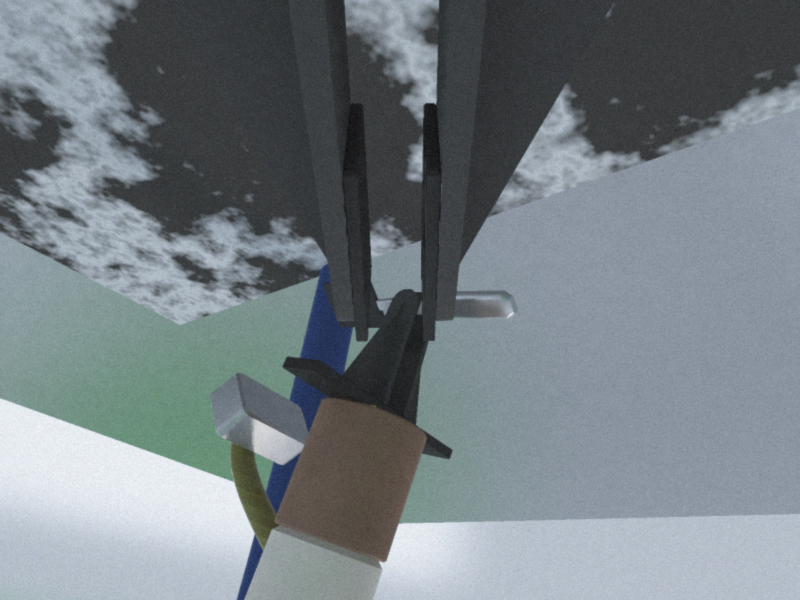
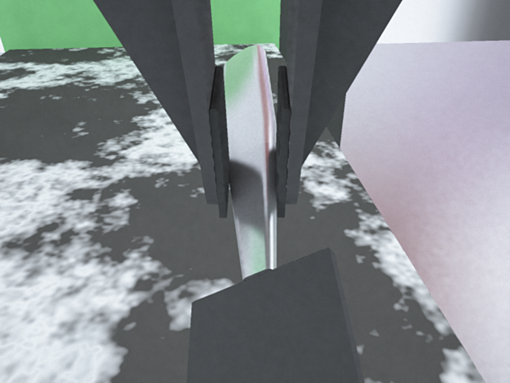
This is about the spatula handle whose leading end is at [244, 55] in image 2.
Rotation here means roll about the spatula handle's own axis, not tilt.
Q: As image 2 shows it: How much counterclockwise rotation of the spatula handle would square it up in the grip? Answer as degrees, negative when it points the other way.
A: -31

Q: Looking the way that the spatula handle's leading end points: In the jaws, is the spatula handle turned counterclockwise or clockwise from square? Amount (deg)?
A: Counterclockwise, 31°

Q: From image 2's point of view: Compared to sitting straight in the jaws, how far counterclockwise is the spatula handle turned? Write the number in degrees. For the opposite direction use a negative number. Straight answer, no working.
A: 31

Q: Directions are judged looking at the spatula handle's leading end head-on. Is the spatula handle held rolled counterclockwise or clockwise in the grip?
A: Clockwise
